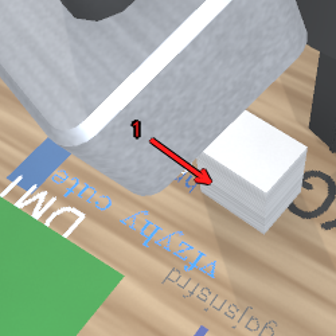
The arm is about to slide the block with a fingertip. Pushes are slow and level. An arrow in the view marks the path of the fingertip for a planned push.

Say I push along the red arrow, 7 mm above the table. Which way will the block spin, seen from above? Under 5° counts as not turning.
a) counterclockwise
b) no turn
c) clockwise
a
